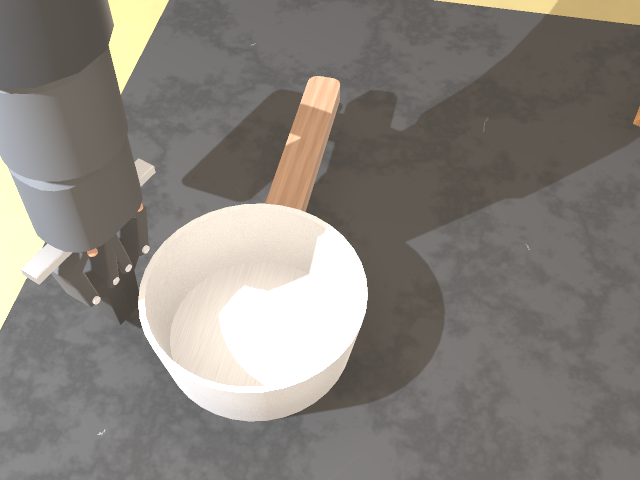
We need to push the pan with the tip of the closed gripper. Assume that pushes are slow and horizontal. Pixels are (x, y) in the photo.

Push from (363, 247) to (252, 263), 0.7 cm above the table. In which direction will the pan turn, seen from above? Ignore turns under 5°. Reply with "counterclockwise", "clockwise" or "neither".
counterclockwise
